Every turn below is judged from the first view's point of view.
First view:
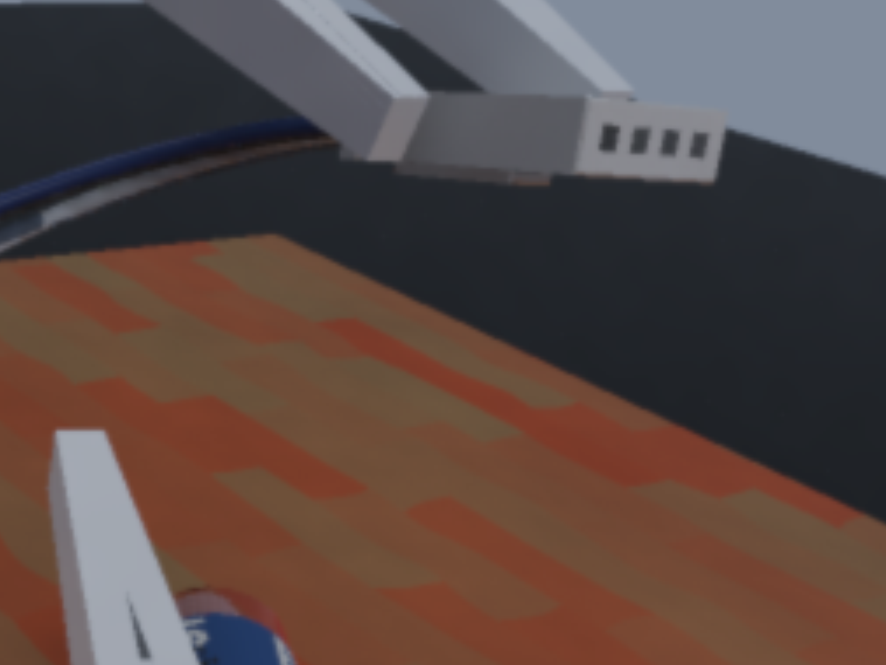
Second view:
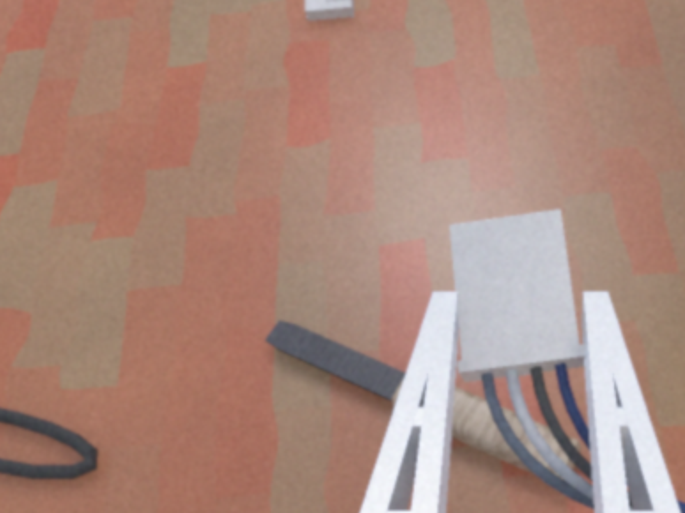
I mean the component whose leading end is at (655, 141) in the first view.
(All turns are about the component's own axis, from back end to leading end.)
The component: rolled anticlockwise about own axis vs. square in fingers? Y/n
No
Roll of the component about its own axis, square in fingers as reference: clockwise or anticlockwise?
Clockwise
